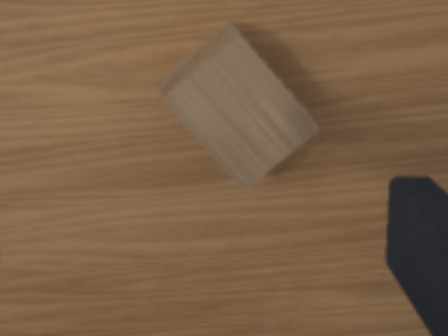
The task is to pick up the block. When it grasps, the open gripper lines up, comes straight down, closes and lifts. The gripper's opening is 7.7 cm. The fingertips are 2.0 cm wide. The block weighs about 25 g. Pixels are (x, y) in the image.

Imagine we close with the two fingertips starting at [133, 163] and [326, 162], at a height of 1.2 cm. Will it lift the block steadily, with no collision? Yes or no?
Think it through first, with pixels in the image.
Way in: clear.
The fingers overlap it by 1.0 cm from their tips.
They meet a corner or a slope.
That's too steep for friction to hold.
Answer: No
